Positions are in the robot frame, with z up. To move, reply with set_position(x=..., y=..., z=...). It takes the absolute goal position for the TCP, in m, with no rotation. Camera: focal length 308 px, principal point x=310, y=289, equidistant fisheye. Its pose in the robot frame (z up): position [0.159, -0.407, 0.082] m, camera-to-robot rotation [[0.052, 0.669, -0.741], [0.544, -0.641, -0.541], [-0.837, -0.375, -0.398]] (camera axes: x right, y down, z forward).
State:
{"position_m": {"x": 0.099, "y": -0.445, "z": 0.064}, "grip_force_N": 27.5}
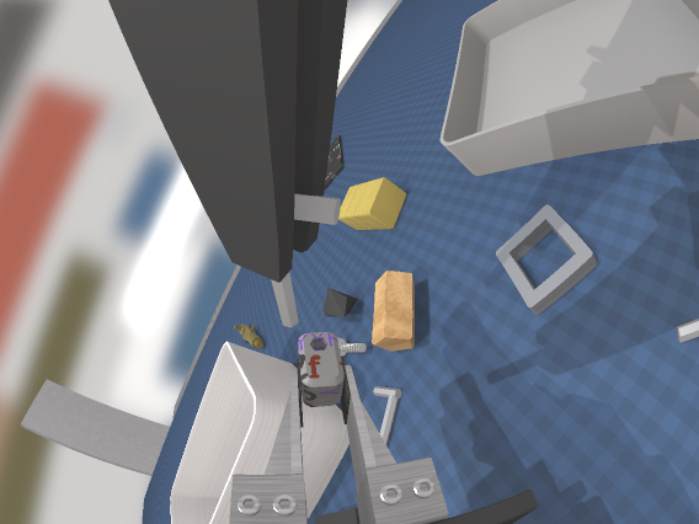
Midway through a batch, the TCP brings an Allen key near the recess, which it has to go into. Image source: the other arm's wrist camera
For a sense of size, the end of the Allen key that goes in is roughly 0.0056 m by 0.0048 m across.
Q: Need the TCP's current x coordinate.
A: 0.099
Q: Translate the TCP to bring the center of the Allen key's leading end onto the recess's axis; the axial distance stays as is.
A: set_position(x=0.099, y=-0.440, z=0.056)
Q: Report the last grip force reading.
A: 27.5 N
